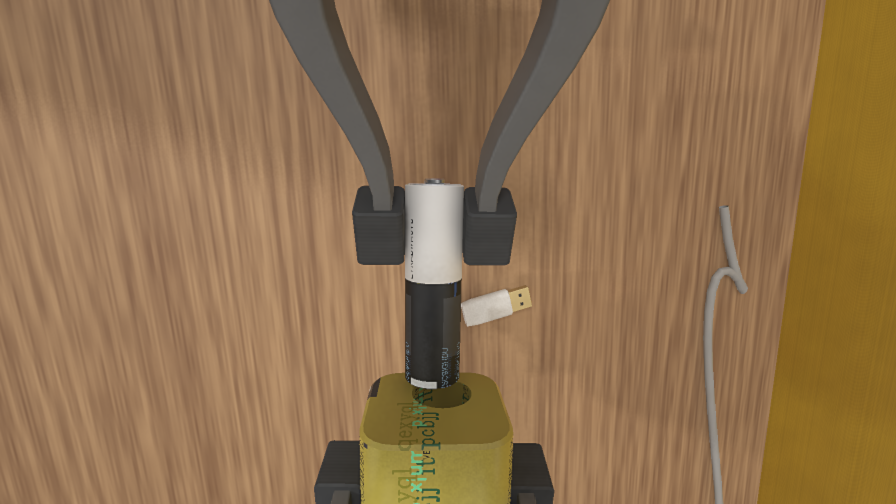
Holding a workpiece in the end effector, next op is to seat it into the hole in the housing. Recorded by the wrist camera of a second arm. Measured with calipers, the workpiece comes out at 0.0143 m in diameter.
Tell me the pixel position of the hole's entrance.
(441, 392)
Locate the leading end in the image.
(432, 376)
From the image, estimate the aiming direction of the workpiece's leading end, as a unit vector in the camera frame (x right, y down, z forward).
[-0.02, 0.98, 0.18]
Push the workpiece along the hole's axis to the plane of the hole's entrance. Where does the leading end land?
(432, 380)
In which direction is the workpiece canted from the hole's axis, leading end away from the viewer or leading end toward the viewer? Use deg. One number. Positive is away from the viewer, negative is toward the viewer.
0
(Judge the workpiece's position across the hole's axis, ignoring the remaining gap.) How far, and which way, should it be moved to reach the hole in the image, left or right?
2 mm right
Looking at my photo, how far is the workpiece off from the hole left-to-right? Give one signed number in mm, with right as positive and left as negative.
-2 mm
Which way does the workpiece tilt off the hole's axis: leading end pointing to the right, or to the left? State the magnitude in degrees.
0°
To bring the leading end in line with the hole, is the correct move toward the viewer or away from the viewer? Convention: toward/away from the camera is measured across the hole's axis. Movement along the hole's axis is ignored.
Toward
